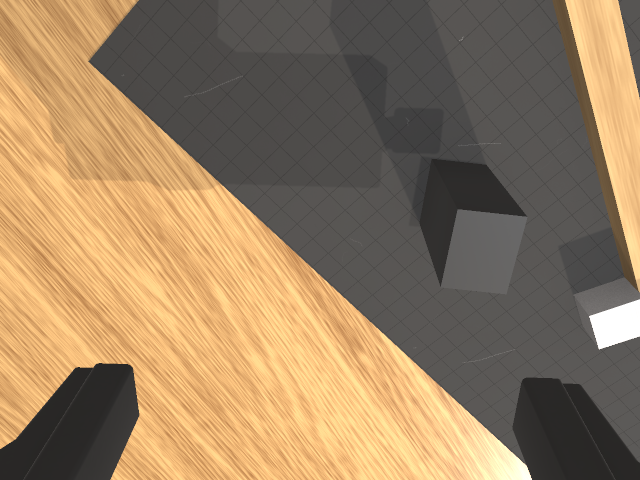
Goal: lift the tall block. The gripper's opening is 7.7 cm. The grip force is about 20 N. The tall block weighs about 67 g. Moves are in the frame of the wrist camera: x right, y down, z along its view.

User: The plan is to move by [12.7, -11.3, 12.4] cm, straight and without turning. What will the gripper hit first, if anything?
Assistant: Nothing
